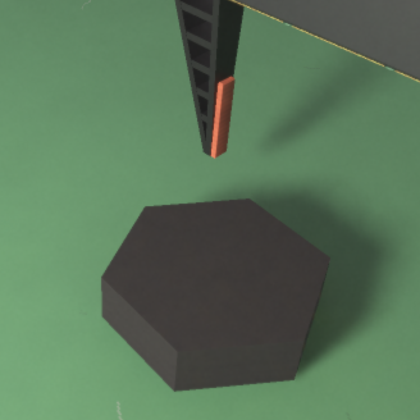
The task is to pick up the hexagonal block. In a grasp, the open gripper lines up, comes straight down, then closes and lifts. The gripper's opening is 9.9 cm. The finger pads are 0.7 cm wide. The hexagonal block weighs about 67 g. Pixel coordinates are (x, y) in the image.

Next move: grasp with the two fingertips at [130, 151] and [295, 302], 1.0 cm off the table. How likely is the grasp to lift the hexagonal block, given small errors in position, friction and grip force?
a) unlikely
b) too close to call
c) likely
a
